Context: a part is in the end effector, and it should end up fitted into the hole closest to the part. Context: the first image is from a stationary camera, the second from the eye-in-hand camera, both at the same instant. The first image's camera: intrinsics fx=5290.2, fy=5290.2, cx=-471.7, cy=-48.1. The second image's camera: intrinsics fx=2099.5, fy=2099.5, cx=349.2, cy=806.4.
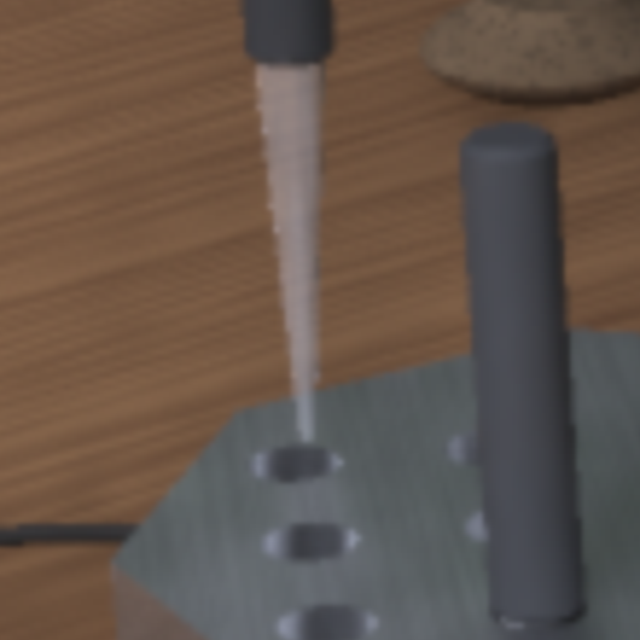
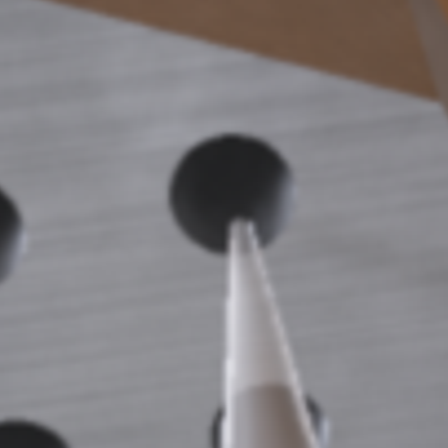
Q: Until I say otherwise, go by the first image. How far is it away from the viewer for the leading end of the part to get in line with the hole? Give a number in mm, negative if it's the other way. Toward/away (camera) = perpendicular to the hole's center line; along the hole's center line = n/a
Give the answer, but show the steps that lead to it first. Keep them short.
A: The first image: tip at (306, 439), hole at (293, 463)
The second image: tip at (242, 228), hole at (232, 195)
Let g be the gap along the axis, d the offset away from the first image's camera, and s the offset to the right in the first image
s ≈ 1.9 mm
In the first image it looks 2.9 mm out along the axis: 0.92 g + 0.39 d = 2.9
In the second image it looks 0.5 mm across the axis (right is positive): 1.0 d + 0.01 s = 0.5
Solving: g = 2.9 mm, d = 0.5 mm
=> -0.5
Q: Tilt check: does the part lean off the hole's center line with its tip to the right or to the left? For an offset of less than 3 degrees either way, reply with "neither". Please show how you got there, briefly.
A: Tip at (306, 439)
50 mm back along its center line: (290, 62)
If it were straight, that would be at (277, 64)
The difference has a component of 13.0 px to the right
At about 8.17 px/mm, that's 13.0 / 8.17 = 1.6 mm
Its rear end leans asin(1.6 / 50) = 2° that way, so its tip points to the left
=> neither
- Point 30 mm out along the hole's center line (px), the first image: (276, 241)
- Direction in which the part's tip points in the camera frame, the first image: [0.08, 0.96, 0.28]
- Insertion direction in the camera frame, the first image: [0.11, 0.95, 0.29]
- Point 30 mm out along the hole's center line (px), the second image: (247, 349)
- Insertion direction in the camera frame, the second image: [-0.08, -0.63, 0.77]
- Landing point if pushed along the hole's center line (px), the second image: (240, 214)
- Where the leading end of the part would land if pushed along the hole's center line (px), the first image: (308, 461)
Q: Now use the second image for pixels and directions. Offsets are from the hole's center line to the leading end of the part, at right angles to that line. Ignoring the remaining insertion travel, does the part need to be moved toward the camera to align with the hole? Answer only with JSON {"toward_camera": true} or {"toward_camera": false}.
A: {"toward_camera": true}
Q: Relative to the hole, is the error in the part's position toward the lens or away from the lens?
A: Away from the lens
